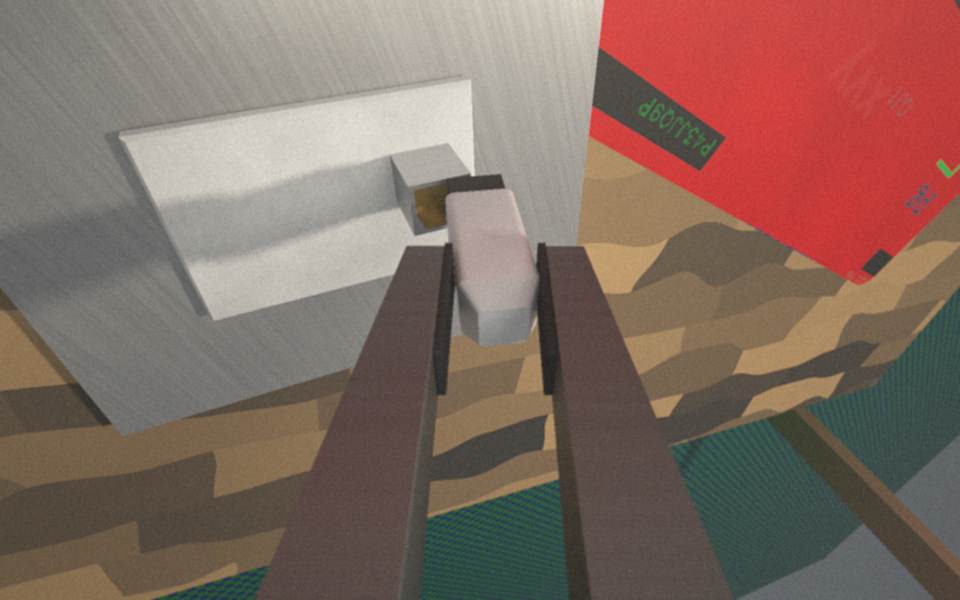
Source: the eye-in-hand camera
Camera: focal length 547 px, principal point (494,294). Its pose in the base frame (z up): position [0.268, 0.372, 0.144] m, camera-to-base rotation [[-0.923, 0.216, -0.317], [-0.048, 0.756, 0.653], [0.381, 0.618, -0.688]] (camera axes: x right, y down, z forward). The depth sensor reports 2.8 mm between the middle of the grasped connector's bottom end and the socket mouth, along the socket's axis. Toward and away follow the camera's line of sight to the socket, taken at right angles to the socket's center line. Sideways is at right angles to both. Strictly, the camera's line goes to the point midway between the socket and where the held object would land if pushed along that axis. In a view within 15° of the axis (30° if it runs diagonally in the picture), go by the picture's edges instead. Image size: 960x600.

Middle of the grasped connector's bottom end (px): (474,195)
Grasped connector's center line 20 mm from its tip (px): (485,245)
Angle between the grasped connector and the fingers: 8.8 degrees
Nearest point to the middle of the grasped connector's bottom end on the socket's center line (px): (445,211)
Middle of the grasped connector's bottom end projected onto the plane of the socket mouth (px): (470,190)
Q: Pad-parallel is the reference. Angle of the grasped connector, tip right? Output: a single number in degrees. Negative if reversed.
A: -8.7
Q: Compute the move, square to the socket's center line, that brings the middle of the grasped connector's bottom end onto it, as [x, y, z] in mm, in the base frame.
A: [7.6, 3.0, 0.0]
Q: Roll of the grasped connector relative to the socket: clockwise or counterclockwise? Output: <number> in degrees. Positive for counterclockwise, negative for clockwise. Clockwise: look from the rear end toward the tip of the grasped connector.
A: -0.5
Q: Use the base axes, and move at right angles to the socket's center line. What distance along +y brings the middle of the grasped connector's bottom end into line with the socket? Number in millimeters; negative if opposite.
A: 3.0
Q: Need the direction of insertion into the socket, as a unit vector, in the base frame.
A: [0.00, 0.00, -1.00]
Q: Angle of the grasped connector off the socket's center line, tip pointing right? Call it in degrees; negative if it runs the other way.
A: 13.0
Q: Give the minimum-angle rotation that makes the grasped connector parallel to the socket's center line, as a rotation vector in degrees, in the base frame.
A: [2, -14, 0]
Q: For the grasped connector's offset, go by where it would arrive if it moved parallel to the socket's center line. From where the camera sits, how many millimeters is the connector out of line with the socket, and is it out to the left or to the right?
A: 8.1 mm, to the right
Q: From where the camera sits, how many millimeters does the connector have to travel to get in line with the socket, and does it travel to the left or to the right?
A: 8.1 mm, to the left
